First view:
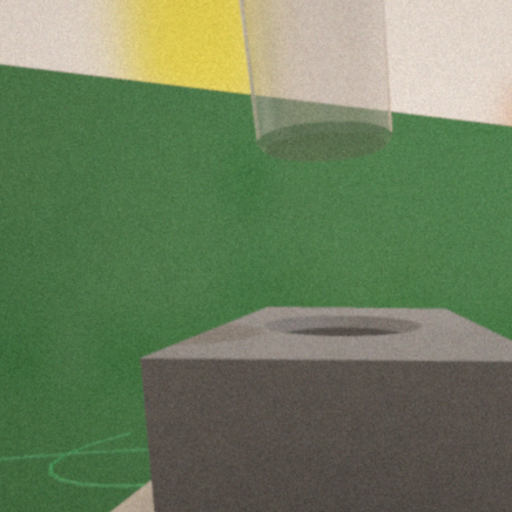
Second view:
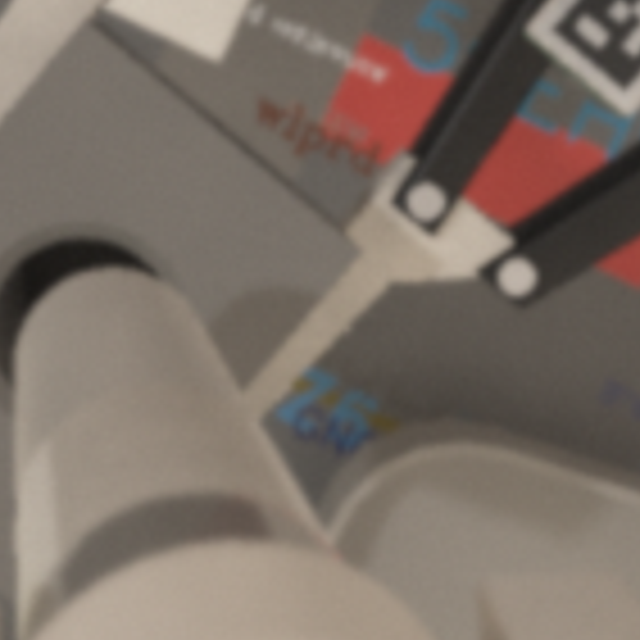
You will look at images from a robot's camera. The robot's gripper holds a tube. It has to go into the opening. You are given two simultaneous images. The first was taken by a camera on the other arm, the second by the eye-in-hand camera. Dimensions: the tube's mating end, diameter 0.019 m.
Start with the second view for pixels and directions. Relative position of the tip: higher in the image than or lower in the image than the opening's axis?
higher
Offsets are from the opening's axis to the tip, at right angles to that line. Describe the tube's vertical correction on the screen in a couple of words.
Move it down
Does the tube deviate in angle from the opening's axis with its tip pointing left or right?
left
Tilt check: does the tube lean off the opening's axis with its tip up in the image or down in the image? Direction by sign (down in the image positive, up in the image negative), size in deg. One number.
-1
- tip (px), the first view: x=326, y=148
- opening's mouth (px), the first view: x=343, y=324
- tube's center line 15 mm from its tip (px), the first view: x=315, y=28
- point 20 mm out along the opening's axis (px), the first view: x=343, y=195
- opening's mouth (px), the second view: x=82, y=332
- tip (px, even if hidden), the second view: x=111, y=361
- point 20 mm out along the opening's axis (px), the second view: x=71, y=366
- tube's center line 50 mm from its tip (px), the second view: x=154, y=513
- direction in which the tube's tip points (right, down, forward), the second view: [-0.15, -0.15, 0.98]
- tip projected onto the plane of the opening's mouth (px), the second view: x=119, y=318
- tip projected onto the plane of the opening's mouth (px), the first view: x=327, y=327
